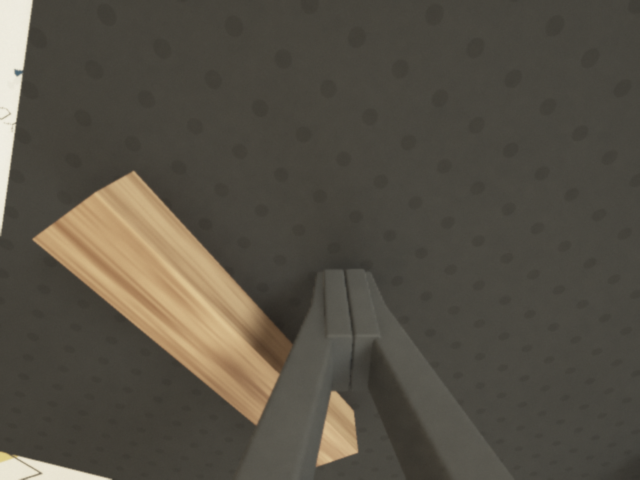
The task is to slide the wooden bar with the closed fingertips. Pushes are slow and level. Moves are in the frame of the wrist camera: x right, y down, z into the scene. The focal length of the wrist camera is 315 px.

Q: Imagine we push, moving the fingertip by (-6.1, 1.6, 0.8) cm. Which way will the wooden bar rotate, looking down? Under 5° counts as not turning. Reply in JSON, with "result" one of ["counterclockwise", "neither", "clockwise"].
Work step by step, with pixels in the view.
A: The push goes from (342, 294) to (197, 329).
In the view, it goes mostly left.
The center of mass is at (238, 349). Projected to the push's height, it's at (239, 345).
The push's line passes above the center of mass.
Pushing left, above the center of mass, turns it counterclockwise.
Answer: {"result": "counterclockwise"}

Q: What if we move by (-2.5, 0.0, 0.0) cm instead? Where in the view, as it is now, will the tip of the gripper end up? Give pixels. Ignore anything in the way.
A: (280, 294)

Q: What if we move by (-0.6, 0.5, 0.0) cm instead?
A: (328, 306)

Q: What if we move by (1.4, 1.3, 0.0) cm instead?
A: (377, 328)
